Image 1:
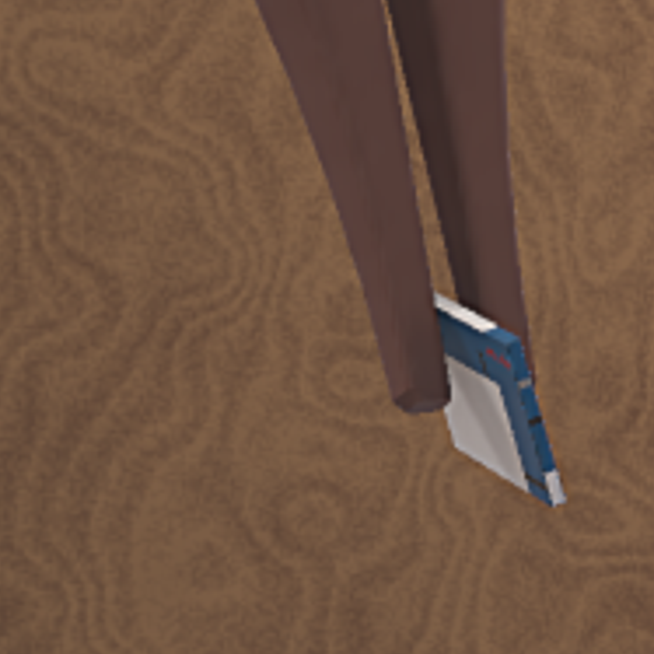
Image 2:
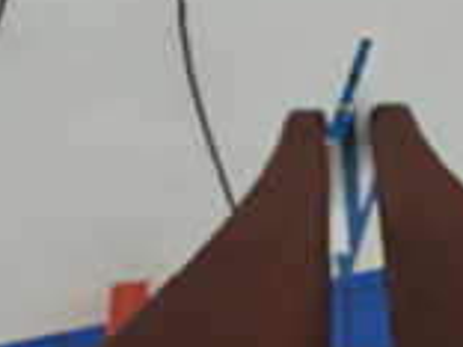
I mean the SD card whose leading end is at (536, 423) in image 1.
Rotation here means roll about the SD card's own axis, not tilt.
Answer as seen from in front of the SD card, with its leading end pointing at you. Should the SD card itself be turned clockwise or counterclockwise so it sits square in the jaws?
Clockwise

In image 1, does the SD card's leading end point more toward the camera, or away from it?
Toward
